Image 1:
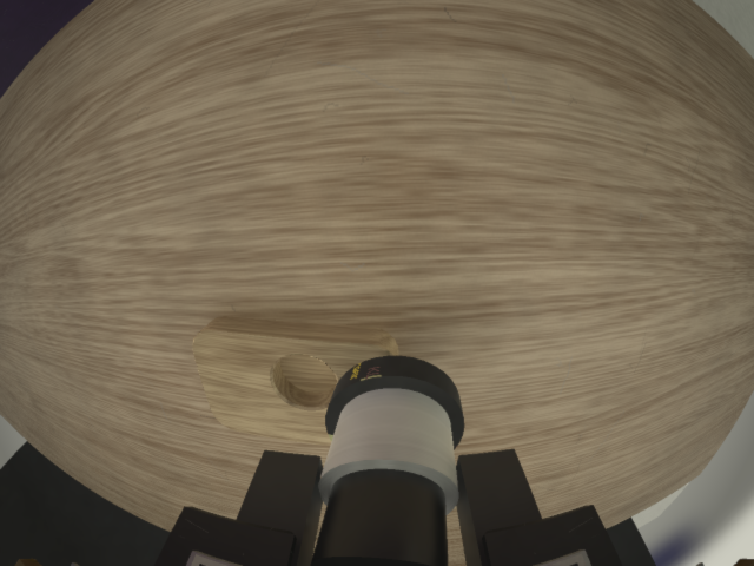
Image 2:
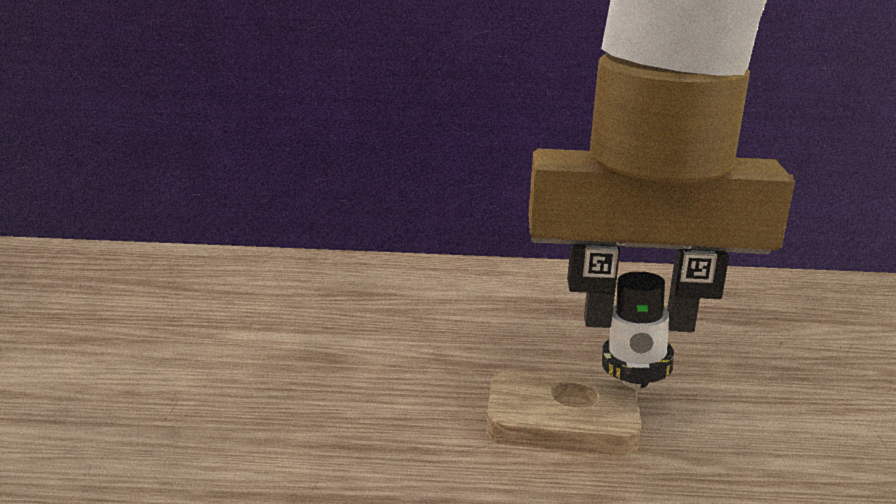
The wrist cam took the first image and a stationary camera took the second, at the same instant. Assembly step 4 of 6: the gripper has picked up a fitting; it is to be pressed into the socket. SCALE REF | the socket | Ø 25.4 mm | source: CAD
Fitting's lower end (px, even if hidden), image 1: (397, 388)
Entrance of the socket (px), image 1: (304, 384)
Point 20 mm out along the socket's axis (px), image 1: (290, 420)
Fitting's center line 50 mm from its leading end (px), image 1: (384, 524)
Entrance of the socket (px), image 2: (575, 393)
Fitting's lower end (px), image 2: (636, 381)
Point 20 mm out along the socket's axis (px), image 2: (578, 363)
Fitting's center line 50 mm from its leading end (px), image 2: (640, 302)
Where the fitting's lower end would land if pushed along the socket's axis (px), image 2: (634, 392)
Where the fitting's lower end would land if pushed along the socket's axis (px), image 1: (397, 375)
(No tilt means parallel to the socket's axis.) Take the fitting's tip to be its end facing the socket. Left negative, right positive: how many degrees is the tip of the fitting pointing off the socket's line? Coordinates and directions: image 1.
4°
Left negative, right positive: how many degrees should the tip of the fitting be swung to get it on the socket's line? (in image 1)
-4°
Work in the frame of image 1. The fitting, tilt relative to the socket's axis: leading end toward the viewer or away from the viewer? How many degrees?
Away, 1 degree
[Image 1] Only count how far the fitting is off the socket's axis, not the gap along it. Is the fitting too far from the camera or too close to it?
Too close to the camera, by 11.9 mm.
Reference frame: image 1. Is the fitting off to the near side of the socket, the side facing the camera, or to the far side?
near
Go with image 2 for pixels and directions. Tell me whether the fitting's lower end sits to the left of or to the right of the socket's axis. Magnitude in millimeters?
Right, 33.1 mm
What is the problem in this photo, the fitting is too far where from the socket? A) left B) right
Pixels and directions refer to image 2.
B
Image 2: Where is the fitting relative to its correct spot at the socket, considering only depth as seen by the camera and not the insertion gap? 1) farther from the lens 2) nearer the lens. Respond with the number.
1
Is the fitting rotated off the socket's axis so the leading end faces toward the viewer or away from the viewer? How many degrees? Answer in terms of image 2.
Toward, 1 degree
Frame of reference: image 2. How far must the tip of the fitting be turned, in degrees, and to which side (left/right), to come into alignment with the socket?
4 degrees, left
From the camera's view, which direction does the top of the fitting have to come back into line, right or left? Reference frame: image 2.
Right
